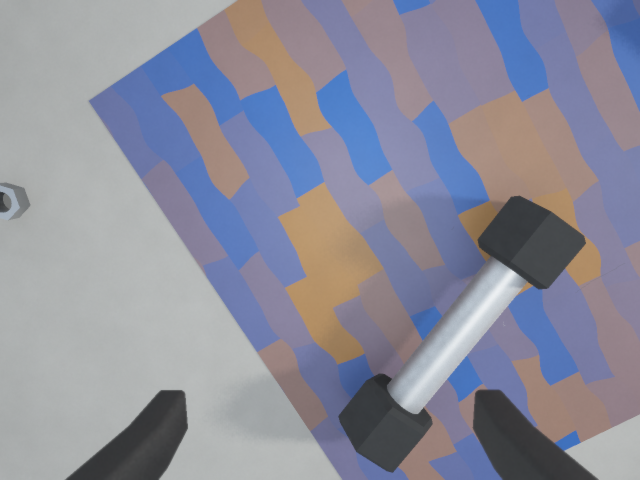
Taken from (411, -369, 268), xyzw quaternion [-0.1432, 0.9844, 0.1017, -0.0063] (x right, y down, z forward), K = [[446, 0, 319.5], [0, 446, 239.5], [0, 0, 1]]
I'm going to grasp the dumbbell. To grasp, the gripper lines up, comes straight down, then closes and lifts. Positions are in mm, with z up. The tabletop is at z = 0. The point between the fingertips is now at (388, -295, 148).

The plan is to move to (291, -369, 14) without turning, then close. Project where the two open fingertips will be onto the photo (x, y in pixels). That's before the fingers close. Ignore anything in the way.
(452, 208) and (605, 207)

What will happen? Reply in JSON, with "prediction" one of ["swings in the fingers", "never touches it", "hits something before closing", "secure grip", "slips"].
{"prediction": "slips"}

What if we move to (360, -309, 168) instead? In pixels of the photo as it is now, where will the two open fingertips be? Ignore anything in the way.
(282, 441) and (625, 442)

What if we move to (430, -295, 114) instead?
(104, 328) and (335, 327)

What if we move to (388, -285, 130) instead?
(195, 407) and (445, 407)

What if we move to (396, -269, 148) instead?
(142, 477) and (419, 478)
